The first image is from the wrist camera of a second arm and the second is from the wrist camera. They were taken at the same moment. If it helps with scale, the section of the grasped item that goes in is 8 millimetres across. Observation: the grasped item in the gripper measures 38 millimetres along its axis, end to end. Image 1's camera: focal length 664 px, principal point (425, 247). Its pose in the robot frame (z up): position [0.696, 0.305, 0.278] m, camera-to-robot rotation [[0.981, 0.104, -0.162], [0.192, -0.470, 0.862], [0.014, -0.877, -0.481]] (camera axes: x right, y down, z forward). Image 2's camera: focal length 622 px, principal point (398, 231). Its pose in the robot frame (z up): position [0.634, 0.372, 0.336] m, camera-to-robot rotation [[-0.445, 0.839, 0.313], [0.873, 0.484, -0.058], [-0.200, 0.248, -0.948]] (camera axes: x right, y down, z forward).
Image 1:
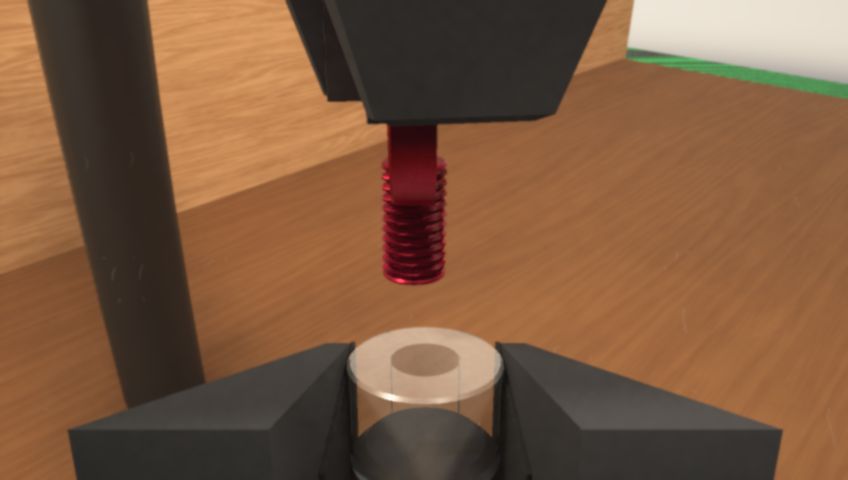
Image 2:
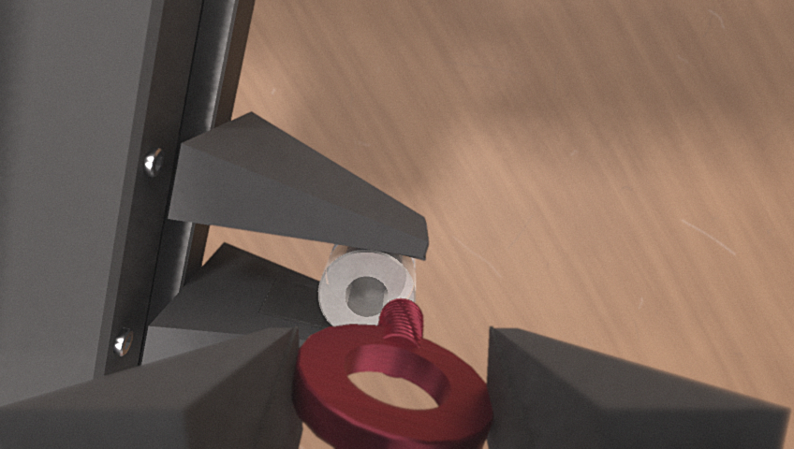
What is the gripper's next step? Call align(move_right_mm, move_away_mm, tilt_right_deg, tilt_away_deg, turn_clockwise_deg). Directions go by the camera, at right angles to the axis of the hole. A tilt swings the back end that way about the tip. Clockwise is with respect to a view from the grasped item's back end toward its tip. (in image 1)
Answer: align(1.4, -6.6, -1, 2, 0)
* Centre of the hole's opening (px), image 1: (425, 359)
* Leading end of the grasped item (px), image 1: (413, 274)
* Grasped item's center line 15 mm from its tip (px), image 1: (414, 155)
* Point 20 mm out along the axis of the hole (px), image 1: (425, 195)
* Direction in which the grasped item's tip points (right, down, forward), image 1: [-0.01, 0.94, 0.34]
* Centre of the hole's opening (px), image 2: (366, 296)
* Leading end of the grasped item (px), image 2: (401, 317)
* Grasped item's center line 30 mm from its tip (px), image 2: (390, 414)
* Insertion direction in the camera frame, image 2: [0.02, -0.29, 0.96]
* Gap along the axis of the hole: 8 mm
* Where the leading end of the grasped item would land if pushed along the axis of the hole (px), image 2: (402, 299)
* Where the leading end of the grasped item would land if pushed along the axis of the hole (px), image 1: (414, 334)
